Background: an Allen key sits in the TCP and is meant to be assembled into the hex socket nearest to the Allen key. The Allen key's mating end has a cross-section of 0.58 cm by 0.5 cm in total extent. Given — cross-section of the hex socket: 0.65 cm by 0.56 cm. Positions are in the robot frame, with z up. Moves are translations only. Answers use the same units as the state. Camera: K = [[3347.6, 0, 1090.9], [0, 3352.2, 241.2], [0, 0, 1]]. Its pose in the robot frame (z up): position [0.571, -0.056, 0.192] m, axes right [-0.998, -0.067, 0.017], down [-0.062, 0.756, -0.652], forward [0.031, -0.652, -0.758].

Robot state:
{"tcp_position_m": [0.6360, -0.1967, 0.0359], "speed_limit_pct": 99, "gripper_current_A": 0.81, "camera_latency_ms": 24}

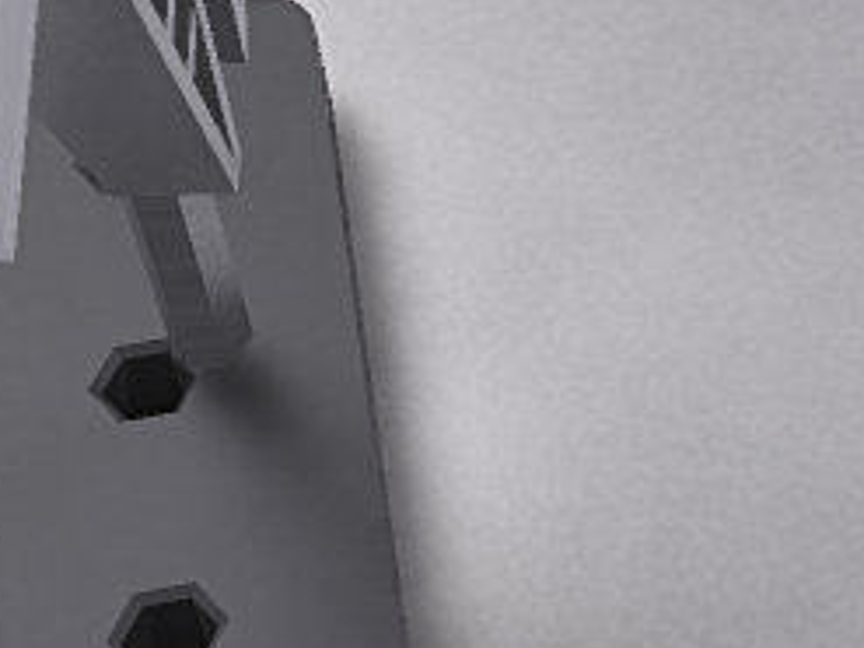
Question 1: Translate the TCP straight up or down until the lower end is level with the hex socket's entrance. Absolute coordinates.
[0.6360, -0.1967, 0.0336]

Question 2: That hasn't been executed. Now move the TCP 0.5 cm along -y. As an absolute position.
[0.6360, -0.2017, 0.0359]
